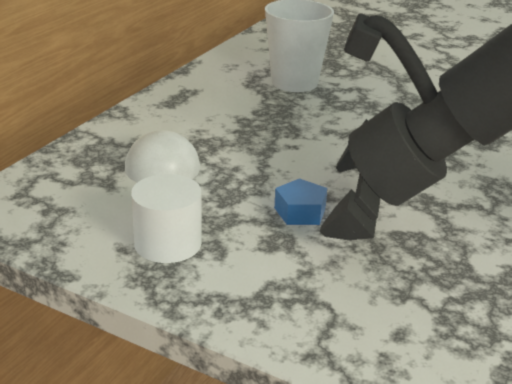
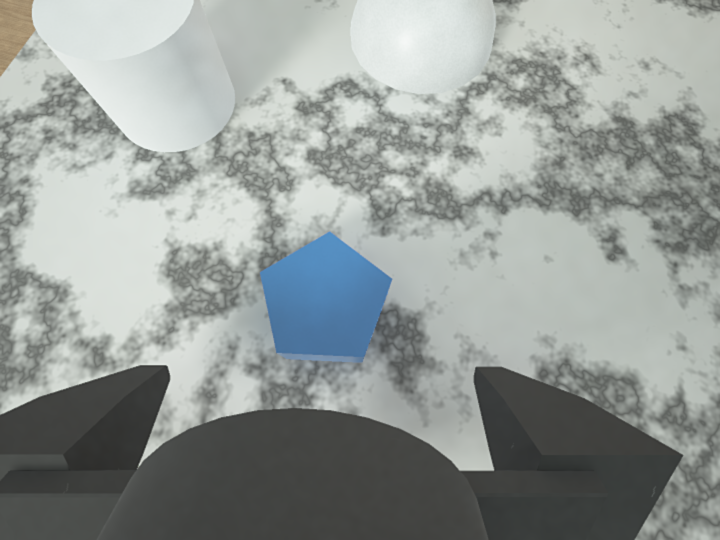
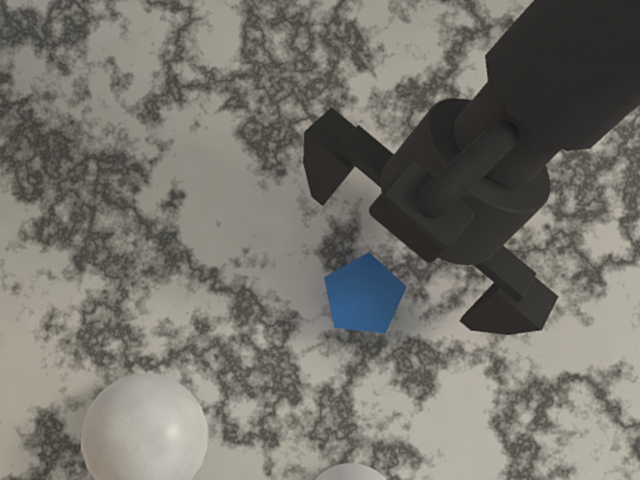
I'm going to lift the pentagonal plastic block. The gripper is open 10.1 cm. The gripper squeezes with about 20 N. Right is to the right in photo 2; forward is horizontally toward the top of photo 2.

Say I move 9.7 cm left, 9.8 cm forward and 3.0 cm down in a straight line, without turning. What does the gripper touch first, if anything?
The pentagonal plastic block
